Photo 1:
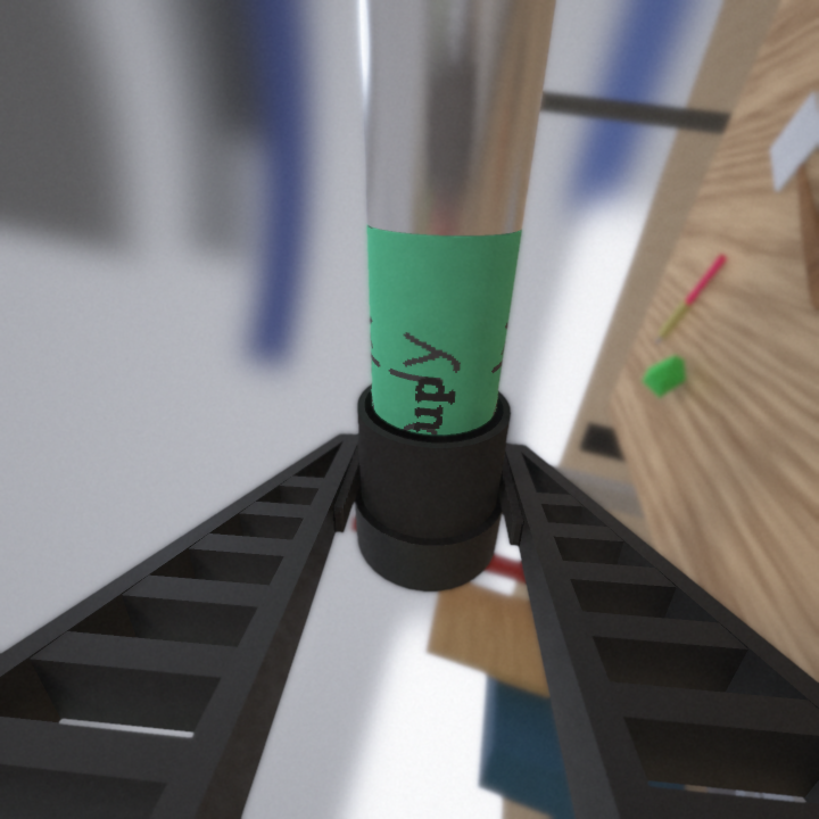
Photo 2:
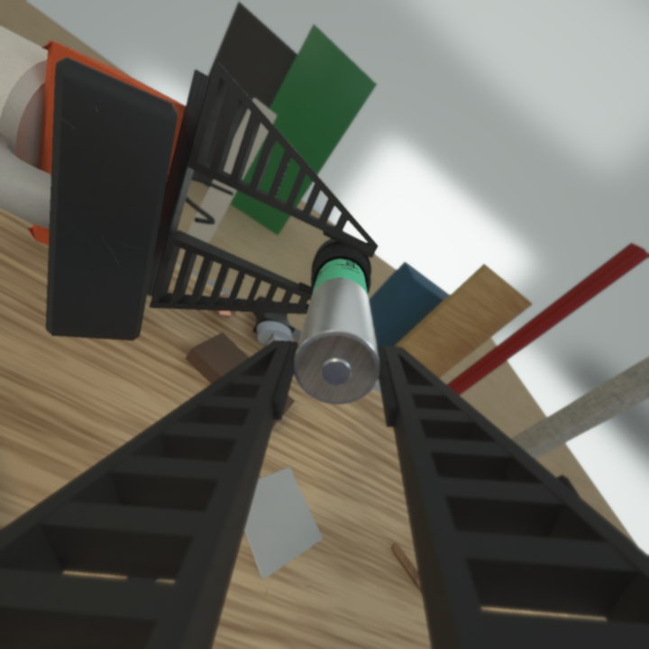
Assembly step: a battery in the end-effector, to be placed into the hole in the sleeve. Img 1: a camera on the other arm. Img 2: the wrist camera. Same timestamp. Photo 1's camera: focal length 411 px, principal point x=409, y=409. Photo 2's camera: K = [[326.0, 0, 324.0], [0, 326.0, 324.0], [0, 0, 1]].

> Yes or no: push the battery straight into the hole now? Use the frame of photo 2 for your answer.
Yes. It's lined up and straight, so push it straight in.
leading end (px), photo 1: x=433, y=401
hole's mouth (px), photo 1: x=433, y=402
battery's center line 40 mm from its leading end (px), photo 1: x=450, y=114
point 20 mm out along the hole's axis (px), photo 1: x=440, y=284
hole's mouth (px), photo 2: x=340, y=282
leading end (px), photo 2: x=340, y=282
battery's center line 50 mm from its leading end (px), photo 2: x=338, y=333
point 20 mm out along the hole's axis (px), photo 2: x=339, y=298
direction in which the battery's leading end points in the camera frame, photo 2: [0.06, -0.42, 0.91]
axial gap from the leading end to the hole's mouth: 0 mm
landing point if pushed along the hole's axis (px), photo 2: x=340, y=282
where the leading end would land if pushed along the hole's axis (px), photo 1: x=433, y=402

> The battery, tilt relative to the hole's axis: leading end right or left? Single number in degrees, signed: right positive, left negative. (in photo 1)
0
